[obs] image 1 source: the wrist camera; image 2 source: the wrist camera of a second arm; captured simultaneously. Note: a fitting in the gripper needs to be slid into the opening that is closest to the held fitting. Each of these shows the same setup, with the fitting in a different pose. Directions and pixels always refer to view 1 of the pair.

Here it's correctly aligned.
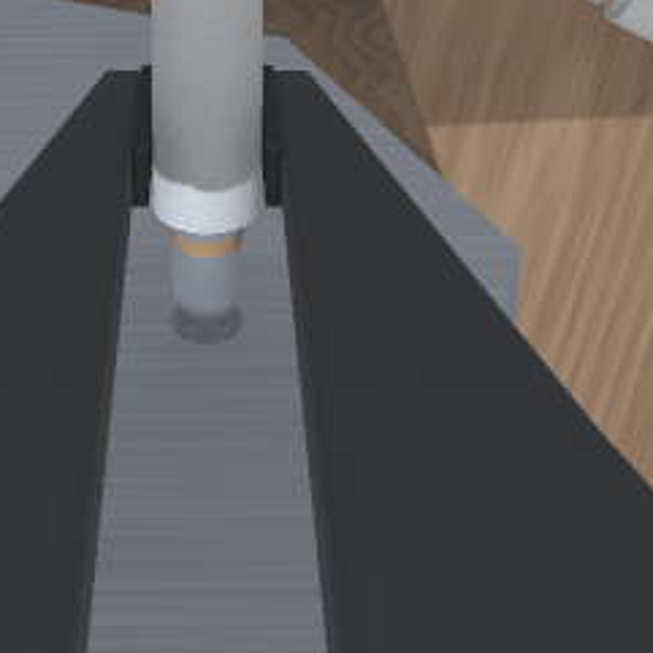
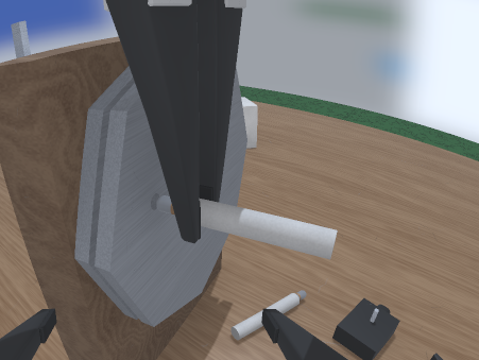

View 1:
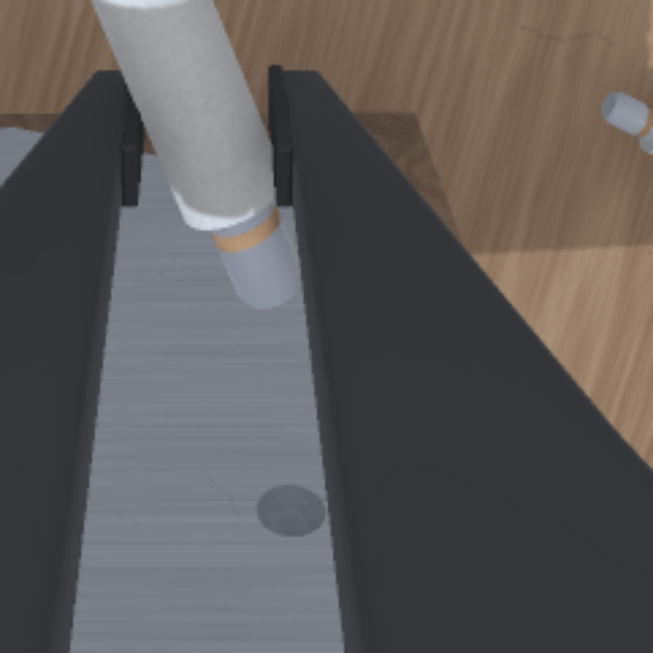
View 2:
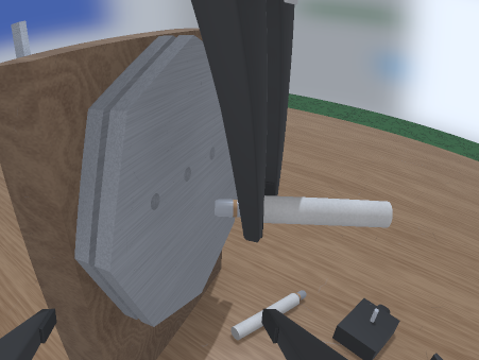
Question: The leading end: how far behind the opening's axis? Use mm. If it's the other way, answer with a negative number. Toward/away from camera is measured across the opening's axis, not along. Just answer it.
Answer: -2
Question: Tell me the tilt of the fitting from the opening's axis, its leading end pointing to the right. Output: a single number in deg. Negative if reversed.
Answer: 21
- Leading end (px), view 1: (273, 291)

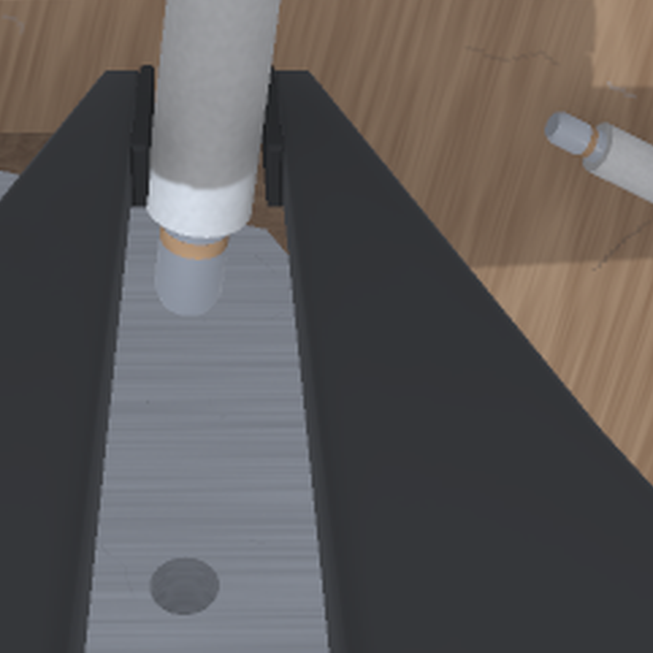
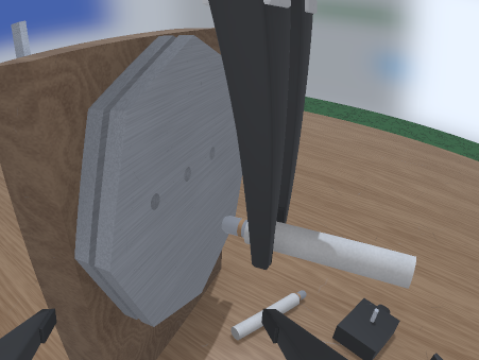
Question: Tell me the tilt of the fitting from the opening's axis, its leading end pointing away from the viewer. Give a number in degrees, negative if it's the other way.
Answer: 4
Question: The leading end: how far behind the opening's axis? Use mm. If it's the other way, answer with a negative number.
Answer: 2
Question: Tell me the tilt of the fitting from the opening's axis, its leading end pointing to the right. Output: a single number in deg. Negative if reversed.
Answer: -6
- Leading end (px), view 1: (186, 297)

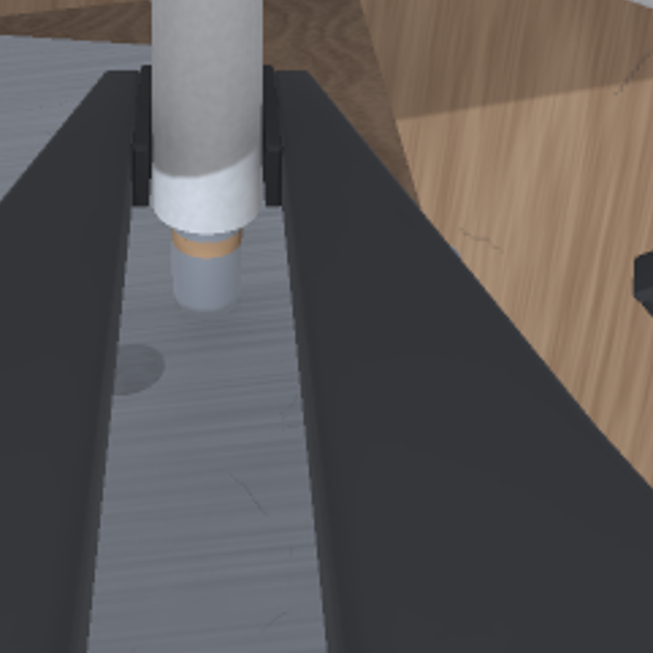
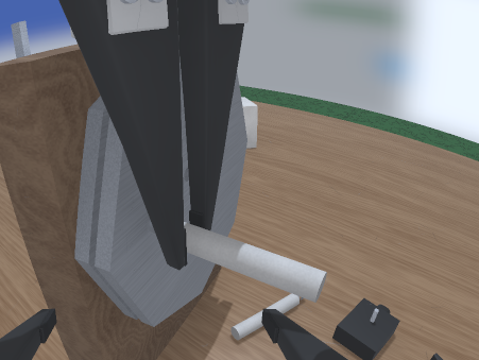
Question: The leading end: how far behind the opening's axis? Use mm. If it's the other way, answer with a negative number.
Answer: 4
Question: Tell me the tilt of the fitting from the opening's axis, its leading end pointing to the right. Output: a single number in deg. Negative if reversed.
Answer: -7
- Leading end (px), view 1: (207, 300)
